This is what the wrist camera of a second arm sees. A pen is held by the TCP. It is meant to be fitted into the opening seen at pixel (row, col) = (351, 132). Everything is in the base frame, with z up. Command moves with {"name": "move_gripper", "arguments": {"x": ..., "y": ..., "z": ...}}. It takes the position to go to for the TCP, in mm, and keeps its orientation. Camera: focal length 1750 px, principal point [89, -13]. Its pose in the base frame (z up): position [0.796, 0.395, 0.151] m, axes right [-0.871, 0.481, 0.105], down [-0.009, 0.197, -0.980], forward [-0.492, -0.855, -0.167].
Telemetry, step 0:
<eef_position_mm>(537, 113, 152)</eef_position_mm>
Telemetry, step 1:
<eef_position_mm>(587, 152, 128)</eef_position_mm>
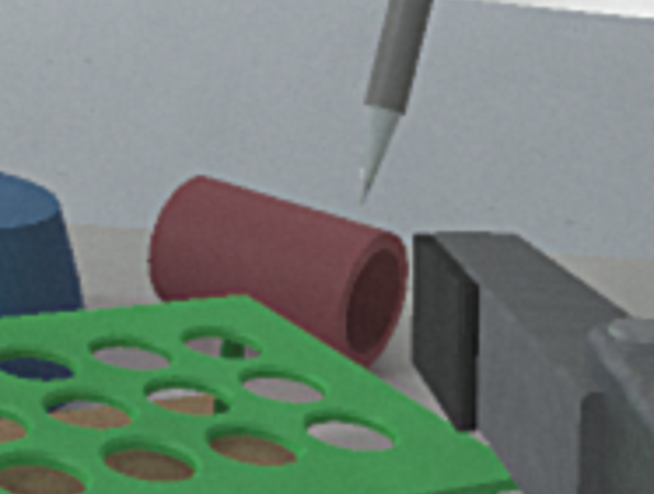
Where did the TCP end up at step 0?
(537, 113, 152)

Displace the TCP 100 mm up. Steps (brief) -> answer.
Now at (587, 152, 128)
Move by (0, 0, 100)
x: 587 + 0 = 587
y: 152 + 0 = 152
z: 128 + 100 = 228
Answer: {"name": "move_gripper", "arguments": {"x": 587, "y": 152, "z": 228}}
